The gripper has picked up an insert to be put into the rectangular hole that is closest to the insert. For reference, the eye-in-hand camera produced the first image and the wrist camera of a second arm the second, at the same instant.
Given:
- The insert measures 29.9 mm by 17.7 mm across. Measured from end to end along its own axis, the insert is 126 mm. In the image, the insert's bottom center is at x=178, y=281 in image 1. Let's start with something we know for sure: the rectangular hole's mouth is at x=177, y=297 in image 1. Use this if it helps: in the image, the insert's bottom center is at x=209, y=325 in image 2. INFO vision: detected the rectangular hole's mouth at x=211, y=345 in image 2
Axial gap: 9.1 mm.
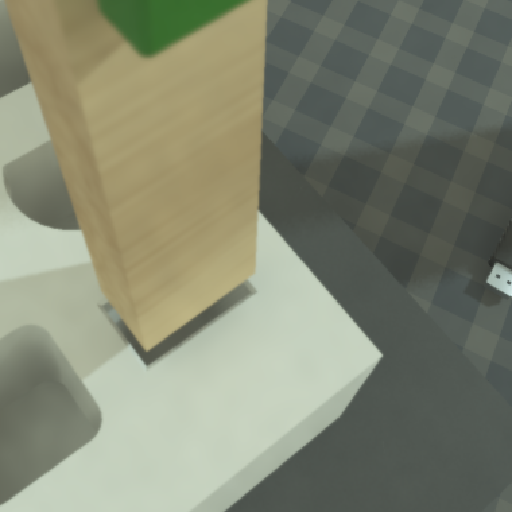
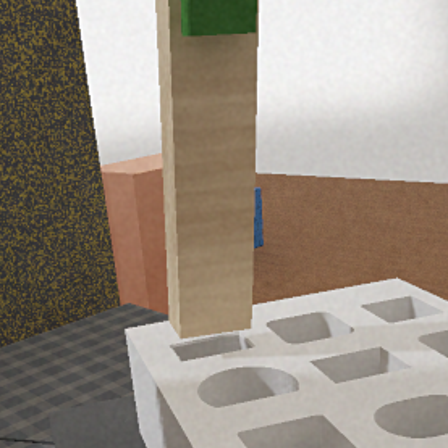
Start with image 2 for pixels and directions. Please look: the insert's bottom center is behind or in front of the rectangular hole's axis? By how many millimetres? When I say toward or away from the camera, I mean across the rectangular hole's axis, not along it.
0.0 mm

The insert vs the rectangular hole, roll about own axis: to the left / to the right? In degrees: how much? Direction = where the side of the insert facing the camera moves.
0°

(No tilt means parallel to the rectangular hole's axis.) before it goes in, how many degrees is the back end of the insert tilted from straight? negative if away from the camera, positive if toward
+3°
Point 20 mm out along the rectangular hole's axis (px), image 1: x=179, y=262
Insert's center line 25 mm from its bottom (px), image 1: x=171, y=230
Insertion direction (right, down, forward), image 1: [-0.09, 0.53, 0.85]
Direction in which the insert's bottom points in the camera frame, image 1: [-0.01, 0.55, 0.84]
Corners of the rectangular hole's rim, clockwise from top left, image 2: x=171, y=345, x=238, y=332, x=253, y=346, x=182, y=360
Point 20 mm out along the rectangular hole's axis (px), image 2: x=207, y=300
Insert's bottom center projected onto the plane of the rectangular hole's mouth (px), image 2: x=211, y=346
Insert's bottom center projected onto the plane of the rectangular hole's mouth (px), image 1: x=178, y=297

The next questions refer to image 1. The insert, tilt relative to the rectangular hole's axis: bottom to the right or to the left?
Right

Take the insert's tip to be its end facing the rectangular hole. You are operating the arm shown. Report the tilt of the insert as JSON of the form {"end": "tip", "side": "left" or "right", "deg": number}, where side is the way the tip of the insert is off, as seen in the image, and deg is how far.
{"end": "tip", "side": "right", "deg": 5}
